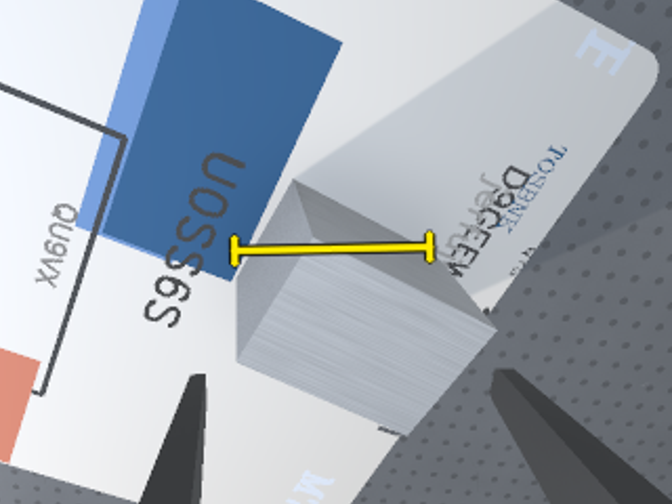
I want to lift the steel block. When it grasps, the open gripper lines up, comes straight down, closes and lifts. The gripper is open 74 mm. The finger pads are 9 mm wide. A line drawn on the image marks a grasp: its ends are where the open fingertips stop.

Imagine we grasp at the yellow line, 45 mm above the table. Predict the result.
It slips out of the fingers as they lift.
